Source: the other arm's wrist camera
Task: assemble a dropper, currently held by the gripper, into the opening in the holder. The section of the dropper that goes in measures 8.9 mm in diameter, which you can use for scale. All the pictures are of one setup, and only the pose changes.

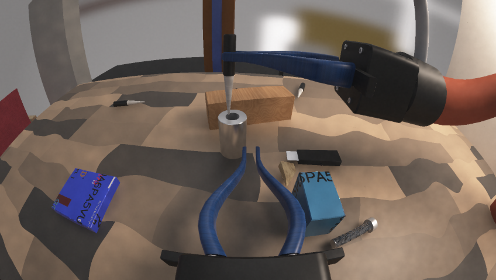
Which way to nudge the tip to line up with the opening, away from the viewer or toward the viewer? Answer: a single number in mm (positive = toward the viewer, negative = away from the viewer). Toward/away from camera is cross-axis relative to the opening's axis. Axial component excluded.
0.7
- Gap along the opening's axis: 2.2 mm

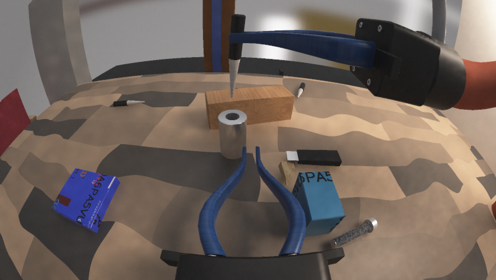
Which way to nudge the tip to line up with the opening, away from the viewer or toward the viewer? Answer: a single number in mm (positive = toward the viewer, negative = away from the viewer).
2.1
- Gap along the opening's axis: 18.6 mm
